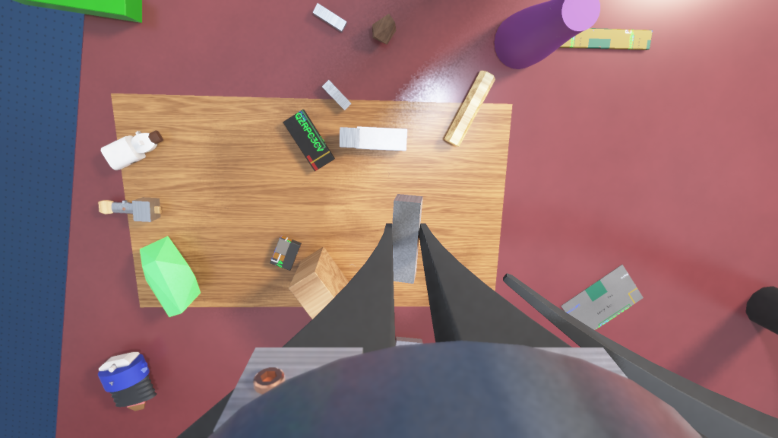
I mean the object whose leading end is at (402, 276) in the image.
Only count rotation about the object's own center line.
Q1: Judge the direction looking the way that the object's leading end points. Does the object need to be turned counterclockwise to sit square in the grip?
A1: Yes
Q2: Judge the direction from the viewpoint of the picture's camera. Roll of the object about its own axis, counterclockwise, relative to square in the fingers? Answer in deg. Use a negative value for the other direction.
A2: -9
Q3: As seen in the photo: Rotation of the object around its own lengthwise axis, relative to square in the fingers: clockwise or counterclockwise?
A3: Clockwise
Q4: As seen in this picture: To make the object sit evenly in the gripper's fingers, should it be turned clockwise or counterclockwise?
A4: Counterclockwise
